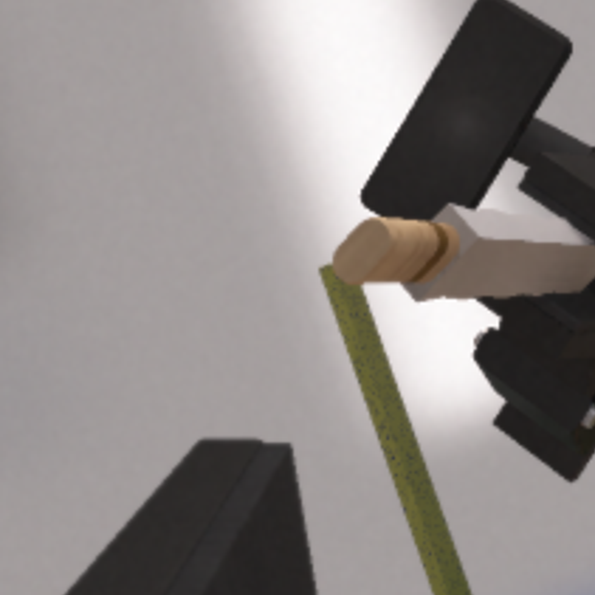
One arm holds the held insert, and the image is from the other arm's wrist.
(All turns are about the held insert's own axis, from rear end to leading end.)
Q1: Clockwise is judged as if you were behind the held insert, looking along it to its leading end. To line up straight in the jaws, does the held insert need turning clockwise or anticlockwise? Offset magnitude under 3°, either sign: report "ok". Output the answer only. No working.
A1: clockwise

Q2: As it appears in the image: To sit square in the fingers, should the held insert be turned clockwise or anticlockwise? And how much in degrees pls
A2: anticlockwise, 13°

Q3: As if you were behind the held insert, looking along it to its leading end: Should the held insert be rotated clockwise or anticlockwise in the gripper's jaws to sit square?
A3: clockwise
